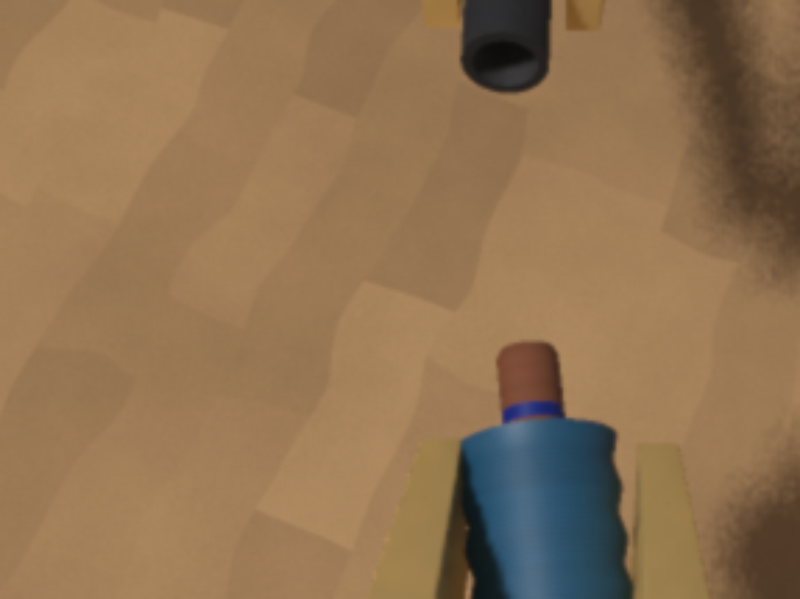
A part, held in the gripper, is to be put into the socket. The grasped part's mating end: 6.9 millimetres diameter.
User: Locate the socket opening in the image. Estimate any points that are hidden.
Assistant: [505, 64]

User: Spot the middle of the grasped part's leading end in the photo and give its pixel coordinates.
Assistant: [526, 351]

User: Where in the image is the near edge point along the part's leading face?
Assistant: [528, 340]

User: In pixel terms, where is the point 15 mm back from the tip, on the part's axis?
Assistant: [540, 483]

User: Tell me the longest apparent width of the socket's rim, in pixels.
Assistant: 66 px

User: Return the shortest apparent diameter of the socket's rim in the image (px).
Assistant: 45 px

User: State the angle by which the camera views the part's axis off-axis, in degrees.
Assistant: 69°

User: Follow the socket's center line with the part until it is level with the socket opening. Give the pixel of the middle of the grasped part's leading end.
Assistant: [536, 85]

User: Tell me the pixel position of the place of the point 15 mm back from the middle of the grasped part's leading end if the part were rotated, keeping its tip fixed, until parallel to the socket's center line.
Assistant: [522, 478]

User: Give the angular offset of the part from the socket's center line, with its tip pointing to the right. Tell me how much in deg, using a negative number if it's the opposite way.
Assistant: -8

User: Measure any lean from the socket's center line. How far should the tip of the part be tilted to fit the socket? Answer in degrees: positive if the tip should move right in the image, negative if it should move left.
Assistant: +8°

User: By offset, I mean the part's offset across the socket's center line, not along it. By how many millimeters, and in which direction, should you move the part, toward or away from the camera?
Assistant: 3 mm toward the camera

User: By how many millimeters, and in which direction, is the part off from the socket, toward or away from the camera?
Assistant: 3 mm away from the camera

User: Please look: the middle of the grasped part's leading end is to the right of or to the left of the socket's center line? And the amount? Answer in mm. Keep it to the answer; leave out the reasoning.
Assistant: Right, 4 mm

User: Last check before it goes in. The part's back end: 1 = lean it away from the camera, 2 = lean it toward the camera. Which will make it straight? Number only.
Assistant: 2

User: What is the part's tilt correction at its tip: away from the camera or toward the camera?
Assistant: The tip needs 6° away from the camera.
